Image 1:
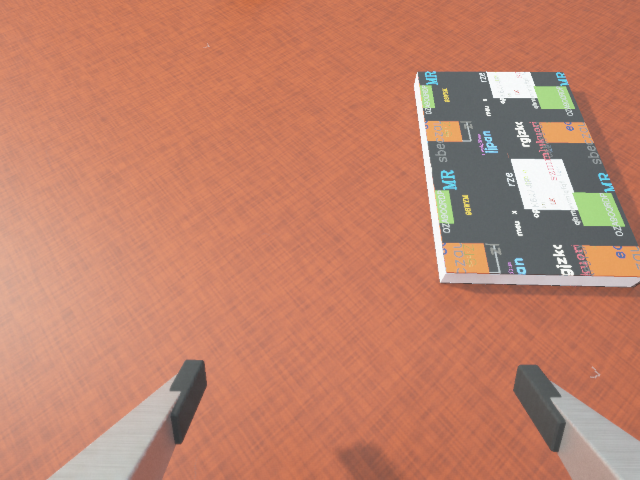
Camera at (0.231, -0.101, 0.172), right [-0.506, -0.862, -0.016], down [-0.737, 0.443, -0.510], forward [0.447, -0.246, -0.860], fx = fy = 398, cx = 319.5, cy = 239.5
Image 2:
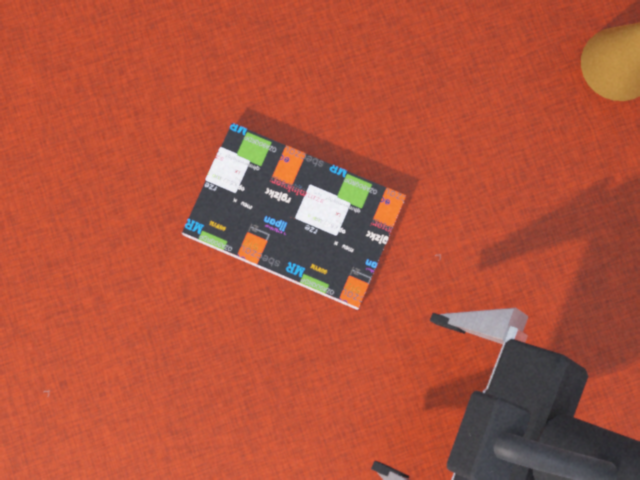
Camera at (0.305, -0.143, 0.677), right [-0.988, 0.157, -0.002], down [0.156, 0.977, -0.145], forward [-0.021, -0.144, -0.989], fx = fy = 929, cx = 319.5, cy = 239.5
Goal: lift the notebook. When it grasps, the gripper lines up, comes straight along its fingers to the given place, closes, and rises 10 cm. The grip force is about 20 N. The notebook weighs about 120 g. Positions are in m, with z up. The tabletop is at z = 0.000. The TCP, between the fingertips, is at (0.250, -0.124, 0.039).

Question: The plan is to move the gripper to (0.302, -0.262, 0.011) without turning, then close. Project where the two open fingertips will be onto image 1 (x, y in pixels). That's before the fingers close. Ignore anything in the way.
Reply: (424, 162) and (616, 163)

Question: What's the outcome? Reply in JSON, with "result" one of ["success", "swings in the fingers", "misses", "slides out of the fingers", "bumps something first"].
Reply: {"result": "success"}
